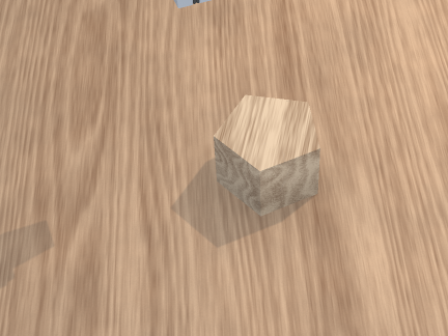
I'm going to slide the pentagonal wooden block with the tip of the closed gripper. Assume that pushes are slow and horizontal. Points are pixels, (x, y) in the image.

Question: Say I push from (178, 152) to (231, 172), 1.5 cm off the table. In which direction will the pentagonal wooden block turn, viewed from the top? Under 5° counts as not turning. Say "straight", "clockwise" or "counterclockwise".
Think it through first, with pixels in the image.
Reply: In the image, it goes mostly right.
The center of mass is at (269, 153). Projected to the push's height, it's at (269, 159).
The push's line passes below the center of mass.
Pushing right, below the center of mass, turns it counterclockwise.
Answer: counterclockwise
